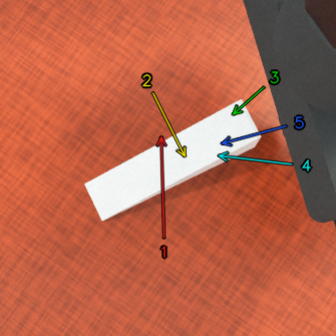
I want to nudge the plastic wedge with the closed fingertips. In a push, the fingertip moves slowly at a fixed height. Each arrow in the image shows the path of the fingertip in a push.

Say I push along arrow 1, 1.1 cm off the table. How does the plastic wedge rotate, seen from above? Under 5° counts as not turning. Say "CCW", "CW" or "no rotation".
CW

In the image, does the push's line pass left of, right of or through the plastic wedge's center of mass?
Left of it

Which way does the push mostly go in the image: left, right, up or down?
up

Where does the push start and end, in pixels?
From (164, 237) to (161, 137)
